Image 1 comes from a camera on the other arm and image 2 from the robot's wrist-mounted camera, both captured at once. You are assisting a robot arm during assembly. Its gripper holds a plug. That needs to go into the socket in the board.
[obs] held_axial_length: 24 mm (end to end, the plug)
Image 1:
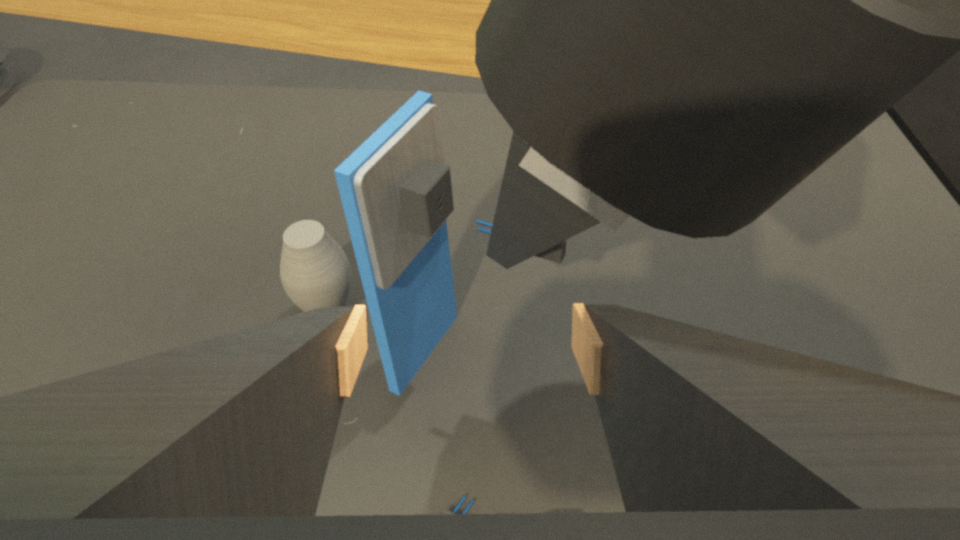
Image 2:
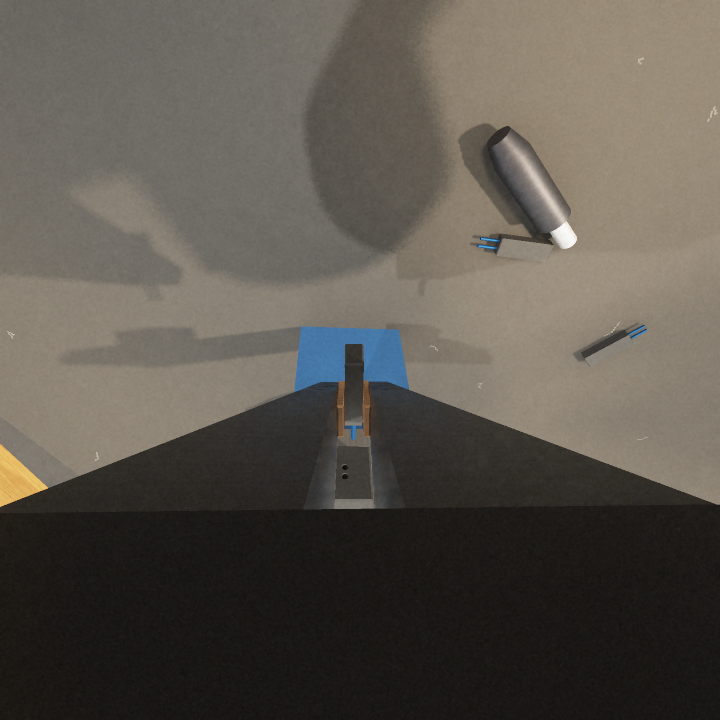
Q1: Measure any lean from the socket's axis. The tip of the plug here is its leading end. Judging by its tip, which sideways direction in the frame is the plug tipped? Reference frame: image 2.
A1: Right
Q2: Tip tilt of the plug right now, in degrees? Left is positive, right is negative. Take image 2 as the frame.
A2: -3°
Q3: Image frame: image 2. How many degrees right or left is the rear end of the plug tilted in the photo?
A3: 3° left.
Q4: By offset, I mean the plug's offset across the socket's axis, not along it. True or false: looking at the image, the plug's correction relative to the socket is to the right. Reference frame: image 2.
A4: False
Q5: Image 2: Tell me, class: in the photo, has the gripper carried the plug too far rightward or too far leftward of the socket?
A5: It has carried it too far rightward.
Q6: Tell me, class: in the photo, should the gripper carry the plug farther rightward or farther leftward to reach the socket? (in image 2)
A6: It should carry it farther leftward.
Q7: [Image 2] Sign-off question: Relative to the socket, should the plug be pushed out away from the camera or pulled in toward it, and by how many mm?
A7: In toward the camera, 2 mm
